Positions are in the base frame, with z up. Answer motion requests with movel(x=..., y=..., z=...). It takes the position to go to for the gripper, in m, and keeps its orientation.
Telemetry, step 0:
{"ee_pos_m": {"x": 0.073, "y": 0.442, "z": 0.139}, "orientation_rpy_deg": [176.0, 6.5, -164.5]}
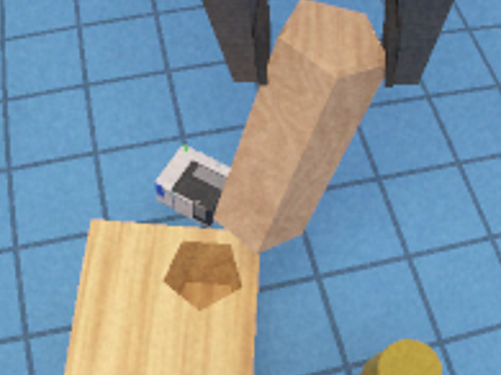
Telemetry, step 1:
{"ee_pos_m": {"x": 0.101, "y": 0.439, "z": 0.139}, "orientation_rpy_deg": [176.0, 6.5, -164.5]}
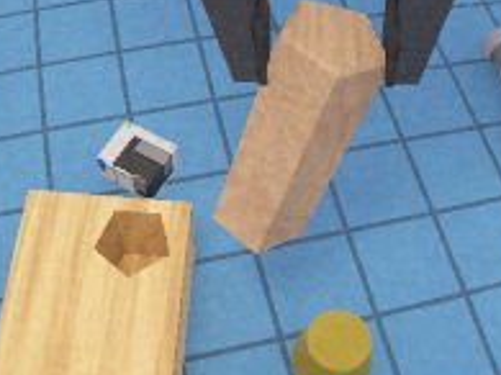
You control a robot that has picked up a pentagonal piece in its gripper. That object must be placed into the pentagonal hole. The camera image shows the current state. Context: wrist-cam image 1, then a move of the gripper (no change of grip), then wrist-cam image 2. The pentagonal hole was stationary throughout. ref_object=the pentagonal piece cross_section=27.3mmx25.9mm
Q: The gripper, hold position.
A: movel(x=0.101, y=0.439, z=0.139)
